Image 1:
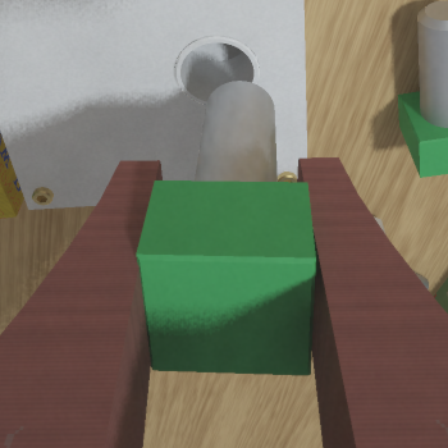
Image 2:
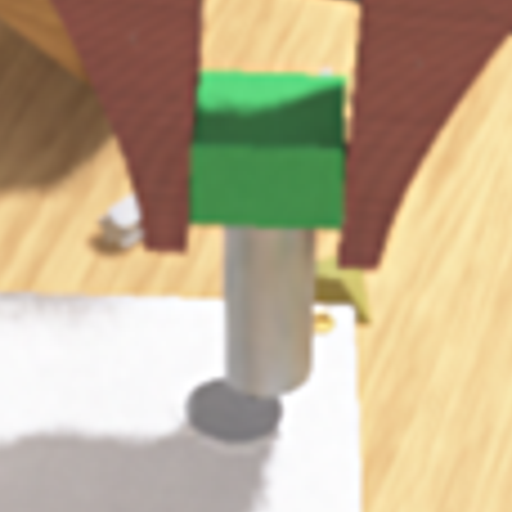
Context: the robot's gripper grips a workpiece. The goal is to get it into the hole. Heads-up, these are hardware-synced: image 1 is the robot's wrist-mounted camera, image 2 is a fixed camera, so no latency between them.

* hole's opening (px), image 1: [217, 73]
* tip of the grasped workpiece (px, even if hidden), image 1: [240, 104]
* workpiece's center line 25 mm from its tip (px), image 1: [235, 185]
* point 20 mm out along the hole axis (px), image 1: [215, 132]
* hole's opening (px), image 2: [233, 408]
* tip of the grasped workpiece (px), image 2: [267, 380]
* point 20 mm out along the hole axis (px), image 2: [240, 314]
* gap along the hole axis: 8.5 mm
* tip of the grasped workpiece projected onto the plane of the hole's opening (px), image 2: [264, 420]
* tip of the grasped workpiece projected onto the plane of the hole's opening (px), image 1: [239, 81]
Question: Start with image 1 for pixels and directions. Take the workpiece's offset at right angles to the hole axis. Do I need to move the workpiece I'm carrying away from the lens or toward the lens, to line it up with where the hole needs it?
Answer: I need to move it toward the lens.
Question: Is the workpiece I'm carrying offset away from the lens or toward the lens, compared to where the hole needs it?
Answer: It's offset away from the lens.
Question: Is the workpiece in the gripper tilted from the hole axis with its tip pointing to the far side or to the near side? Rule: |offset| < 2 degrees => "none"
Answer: far side
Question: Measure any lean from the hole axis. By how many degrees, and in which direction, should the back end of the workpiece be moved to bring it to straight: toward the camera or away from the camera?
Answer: 4°, away from the camera
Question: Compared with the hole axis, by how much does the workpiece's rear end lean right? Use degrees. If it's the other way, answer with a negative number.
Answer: -3
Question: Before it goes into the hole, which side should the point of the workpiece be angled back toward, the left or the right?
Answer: It should be angled back toward the left.
